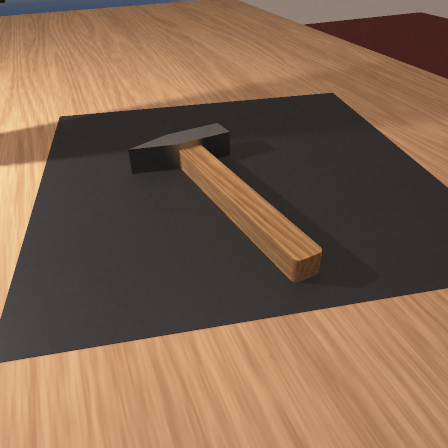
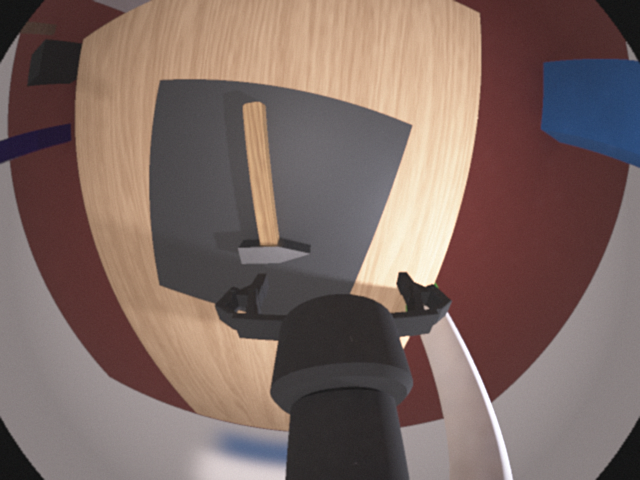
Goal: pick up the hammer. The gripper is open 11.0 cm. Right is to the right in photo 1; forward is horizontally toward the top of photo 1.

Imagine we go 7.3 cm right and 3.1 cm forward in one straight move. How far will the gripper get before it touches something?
All the way
